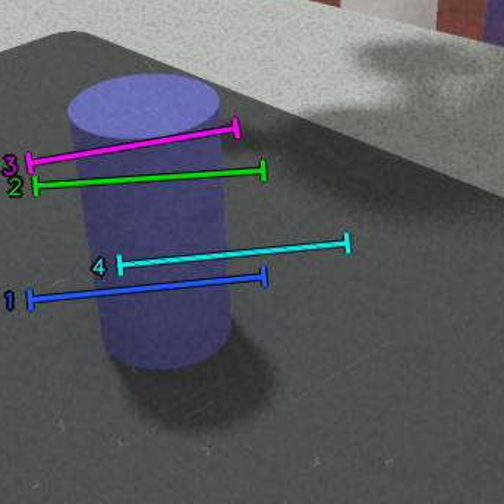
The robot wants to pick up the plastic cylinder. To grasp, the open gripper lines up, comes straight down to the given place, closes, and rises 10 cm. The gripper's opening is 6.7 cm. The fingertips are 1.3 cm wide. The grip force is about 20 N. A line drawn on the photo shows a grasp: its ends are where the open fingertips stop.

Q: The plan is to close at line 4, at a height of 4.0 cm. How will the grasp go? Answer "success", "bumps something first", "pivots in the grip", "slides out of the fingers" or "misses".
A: bumps something first
